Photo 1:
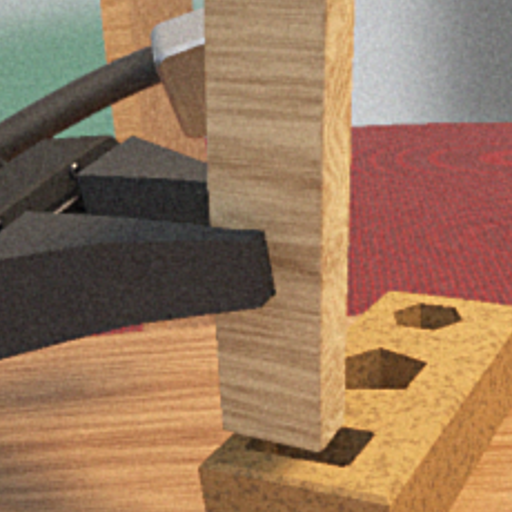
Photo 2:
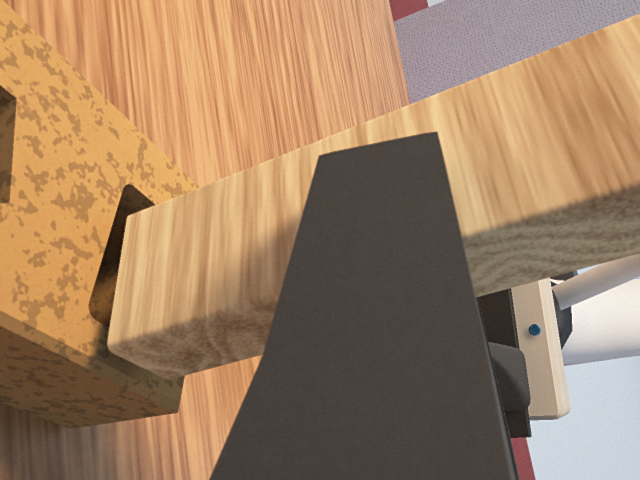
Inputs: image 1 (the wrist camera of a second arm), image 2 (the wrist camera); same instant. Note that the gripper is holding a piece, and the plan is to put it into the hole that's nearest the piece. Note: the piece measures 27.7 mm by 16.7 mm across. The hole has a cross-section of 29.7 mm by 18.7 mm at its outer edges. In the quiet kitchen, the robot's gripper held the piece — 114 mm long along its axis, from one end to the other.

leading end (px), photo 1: [283, 424]
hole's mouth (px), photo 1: [310, 440]
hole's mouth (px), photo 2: [142, 266]
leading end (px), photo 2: [149, 296]
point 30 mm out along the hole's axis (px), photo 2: [274, 228]
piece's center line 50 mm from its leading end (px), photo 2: [404, 211]
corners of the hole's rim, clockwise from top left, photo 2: [125, 179], [185, 230], [159, 356], [85, 314]
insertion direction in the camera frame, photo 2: [-0.88, 0.24, 0.41]
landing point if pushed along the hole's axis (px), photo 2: [134, 299]
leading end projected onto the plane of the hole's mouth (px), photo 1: [284, 436]

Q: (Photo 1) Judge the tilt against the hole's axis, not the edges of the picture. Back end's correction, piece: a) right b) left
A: b

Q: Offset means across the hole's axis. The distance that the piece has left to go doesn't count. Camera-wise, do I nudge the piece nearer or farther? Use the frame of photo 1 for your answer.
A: nearer

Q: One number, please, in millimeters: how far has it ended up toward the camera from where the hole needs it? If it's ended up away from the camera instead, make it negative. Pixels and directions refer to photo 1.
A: -3.4 mm

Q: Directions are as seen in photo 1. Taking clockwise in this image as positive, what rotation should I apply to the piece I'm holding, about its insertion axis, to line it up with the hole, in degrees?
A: +3°

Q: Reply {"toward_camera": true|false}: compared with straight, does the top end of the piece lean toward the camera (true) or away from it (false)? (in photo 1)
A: {"toward_camera": true}

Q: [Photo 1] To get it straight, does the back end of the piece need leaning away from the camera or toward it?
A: Away from the camera
